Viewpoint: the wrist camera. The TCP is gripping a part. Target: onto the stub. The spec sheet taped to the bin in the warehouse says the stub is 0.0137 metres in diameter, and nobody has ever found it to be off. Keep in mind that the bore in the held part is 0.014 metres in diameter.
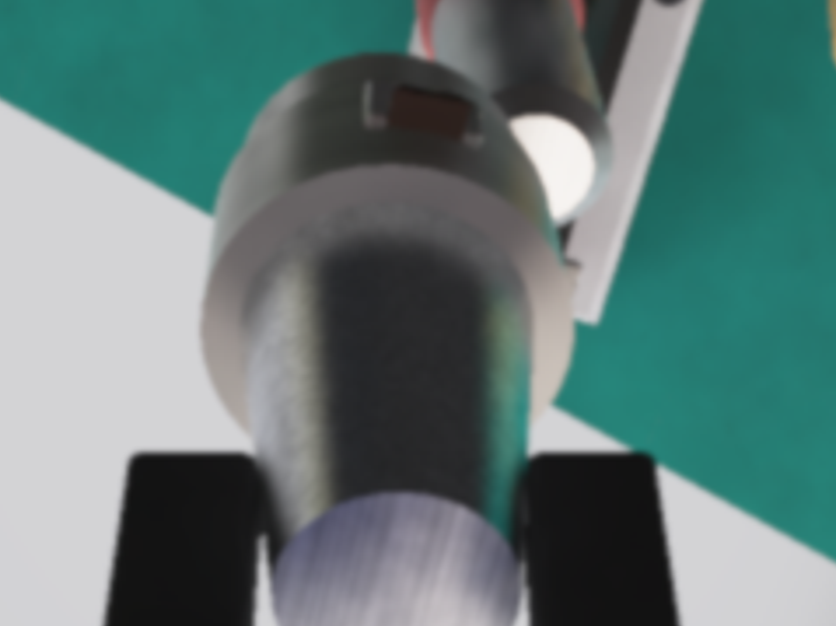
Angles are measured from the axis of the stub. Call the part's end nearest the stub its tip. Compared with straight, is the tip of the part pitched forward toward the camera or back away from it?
The tip is pitched back away from the camera.

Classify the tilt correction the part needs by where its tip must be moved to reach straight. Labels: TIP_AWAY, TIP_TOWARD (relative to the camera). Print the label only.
TIP_TOWARD

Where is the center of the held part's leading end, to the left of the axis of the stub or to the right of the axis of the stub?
Left

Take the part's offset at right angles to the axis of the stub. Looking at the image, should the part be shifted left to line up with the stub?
No
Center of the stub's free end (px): (532, 170)
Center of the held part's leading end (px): (381, 185)
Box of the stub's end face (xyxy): [473, 116, 591, 222]
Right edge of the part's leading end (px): (523, 166)
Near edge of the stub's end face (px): (527, 117)
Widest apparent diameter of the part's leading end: 286 px
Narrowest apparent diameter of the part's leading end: 256 px
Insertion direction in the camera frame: [-0.03, -0.53, 0.85]
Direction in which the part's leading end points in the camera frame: [-0.02, -0.49, 0.87]
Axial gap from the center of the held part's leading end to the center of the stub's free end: 2 mm
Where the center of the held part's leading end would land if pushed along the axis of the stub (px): (381, 173)
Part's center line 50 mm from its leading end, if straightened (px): (404, 601)
